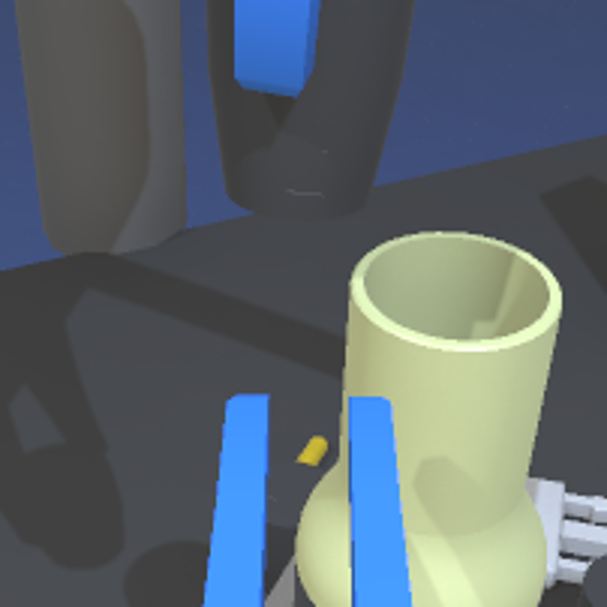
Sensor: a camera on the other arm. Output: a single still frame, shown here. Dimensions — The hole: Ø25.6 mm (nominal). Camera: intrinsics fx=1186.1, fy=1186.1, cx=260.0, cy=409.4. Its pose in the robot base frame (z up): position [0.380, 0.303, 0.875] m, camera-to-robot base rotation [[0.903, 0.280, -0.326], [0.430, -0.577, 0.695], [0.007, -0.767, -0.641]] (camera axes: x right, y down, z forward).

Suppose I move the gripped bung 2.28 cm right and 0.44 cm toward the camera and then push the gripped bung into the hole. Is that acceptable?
No. Swing the gripped bung's top 6 degrees toward the camera, pivoting on its leading end. Then make that move, and guide it straight in.

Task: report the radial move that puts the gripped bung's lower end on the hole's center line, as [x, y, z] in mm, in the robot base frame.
[23.0, 3.1, 0.0]

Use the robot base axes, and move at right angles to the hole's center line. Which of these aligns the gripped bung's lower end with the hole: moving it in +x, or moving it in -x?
+x

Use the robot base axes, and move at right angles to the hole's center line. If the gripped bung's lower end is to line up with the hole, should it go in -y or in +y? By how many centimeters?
+y, 0.31 cm

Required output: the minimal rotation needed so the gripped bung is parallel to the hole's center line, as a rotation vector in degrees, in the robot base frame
[7, 1, 0]

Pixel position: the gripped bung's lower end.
[297, 190]

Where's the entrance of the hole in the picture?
[456, 285]

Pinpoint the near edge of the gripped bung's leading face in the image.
[291, 220]

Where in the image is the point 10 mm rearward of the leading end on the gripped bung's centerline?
[302, 119]

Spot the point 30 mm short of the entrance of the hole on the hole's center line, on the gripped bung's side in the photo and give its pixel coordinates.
[483, 81]

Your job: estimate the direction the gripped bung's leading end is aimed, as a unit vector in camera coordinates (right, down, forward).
[-0.04, 0.83, 0.55]

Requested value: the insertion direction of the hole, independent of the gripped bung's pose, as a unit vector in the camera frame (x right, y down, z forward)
[-0.01, 0.77, 0.64]

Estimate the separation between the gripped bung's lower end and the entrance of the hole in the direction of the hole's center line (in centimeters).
1.08 cm

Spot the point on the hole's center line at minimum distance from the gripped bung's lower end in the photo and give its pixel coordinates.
[465, 217]

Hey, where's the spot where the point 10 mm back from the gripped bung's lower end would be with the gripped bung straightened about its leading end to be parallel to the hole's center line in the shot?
[299, 122]

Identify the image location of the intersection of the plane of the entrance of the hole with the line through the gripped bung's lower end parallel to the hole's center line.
[295, 257]
